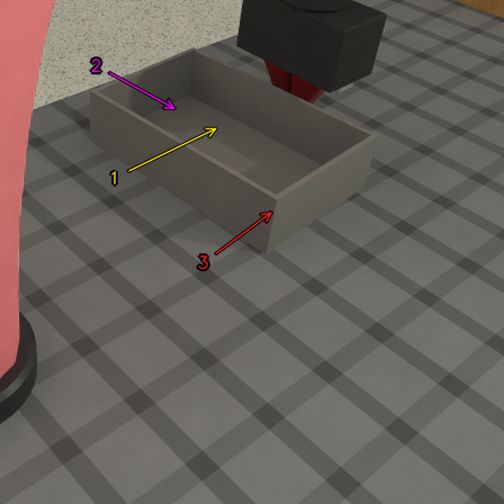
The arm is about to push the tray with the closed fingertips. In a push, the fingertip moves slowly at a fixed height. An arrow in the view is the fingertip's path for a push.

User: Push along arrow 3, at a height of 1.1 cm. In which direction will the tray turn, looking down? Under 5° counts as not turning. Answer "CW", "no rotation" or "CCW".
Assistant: CCW
